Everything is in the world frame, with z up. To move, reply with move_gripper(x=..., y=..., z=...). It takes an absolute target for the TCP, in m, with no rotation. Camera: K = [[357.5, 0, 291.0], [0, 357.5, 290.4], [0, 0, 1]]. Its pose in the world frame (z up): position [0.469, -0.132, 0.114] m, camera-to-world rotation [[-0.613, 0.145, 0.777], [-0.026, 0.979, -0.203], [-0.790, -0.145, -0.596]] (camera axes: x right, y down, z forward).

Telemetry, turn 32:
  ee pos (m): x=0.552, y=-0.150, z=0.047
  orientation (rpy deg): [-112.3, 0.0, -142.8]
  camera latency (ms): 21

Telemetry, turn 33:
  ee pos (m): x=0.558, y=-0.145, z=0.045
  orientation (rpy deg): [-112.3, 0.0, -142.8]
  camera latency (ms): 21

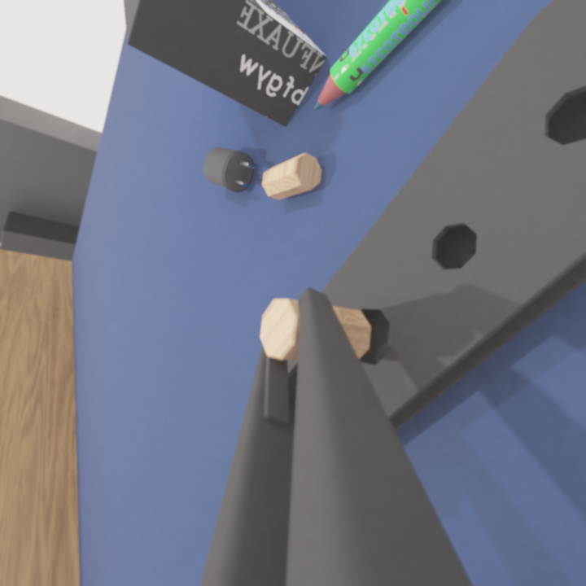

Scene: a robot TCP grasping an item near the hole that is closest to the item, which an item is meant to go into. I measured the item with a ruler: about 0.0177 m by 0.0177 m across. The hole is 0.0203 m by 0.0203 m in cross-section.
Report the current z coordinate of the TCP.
0.045 m
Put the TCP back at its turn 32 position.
move_gripper(x=0.552, y=-0.150, z=0.047)
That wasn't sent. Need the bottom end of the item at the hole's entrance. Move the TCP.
move_gripper(x=0.559, y=-0.146, z=0.035)
